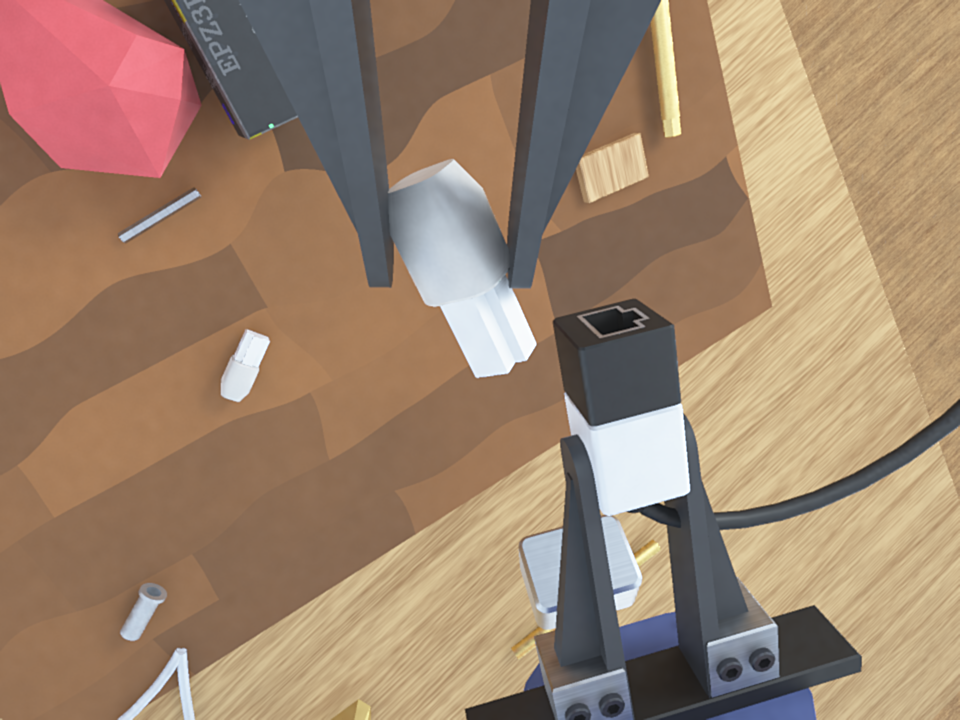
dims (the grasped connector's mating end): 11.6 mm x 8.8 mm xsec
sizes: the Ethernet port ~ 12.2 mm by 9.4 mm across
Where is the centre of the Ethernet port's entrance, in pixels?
[609, 321]
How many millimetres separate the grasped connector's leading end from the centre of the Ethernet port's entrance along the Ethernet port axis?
1.4 mm
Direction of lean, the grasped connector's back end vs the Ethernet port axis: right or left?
left
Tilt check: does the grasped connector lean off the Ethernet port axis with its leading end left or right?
right
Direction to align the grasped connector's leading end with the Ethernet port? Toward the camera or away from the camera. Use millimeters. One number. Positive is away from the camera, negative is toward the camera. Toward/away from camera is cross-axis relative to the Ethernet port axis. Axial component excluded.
12.6
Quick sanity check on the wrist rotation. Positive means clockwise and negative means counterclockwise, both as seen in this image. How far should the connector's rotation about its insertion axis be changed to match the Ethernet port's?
-37°
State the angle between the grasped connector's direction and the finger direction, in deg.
41
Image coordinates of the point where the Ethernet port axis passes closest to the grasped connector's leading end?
[608, 314]
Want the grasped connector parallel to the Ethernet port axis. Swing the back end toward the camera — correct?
no
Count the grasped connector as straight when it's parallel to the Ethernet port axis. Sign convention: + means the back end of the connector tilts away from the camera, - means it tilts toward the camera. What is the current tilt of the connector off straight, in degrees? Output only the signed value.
-4
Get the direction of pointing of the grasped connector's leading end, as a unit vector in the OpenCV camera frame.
[0.40, 0.82, 0.41]
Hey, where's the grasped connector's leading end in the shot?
[504, 357]
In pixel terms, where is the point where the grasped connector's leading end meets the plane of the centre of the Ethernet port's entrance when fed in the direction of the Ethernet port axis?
[506, 364]
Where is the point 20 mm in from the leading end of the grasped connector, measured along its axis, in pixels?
[458, 257]
